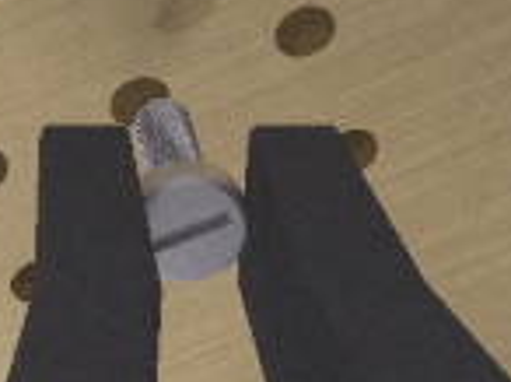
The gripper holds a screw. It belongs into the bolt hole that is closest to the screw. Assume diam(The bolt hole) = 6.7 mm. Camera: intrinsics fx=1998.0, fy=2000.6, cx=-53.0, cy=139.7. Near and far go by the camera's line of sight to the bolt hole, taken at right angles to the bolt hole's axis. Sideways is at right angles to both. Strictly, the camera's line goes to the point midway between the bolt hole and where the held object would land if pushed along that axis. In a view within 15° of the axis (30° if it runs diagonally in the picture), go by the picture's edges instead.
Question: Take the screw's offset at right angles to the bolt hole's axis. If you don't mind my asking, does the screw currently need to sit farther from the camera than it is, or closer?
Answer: farther
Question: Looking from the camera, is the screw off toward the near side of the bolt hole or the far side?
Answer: Near side
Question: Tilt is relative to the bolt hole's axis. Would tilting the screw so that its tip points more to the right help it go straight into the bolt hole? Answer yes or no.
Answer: no
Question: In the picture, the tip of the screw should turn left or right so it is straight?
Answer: left
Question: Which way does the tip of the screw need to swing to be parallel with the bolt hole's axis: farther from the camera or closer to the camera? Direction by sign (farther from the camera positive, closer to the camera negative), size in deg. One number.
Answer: -15
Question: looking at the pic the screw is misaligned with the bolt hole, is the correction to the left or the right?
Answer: to the left
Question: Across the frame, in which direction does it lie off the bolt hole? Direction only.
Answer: right
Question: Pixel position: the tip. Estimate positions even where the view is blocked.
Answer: [162, 122]
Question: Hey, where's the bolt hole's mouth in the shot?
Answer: [140, 102]
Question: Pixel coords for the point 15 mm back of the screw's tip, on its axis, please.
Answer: [179, 189]
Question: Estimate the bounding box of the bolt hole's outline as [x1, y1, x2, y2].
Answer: [109, 77, 170, 126]
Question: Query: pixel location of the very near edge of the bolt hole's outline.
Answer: [131, 79]
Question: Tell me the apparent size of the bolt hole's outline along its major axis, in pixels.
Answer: 63
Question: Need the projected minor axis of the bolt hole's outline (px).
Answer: 47
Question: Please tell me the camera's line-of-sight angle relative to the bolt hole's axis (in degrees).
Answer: 41
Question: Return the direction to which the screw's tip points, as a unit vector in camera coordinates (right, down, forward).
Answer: [-0.01, -0.44, 0.90]
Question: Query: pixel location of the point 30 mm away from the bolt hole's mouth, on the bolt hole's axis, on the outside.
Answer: [214, 293]
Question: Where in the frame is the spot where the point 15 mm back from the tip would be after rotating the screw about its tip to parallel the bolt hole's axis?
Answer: [200, 216]
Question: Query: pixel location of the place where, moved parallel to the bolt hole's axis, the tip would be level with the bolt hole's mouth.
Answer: [149, 90]
